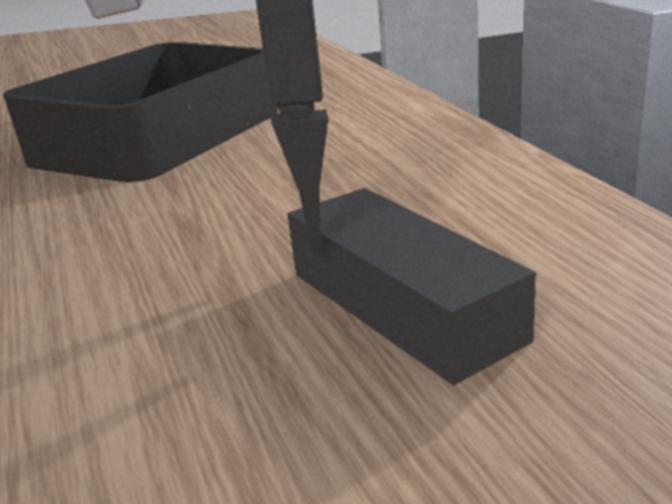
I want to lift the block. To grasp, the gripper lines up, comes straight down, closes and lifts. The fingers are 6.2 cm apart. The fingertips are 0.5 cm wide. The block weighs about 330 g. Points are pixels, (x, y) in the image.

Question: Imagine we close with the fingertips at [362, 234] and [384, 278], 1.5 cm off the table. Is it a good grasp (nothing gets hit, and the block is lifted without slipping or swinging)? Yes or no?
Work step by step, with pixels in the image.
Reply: Way in: a finger hits the block at [355, 194].
Answer: No
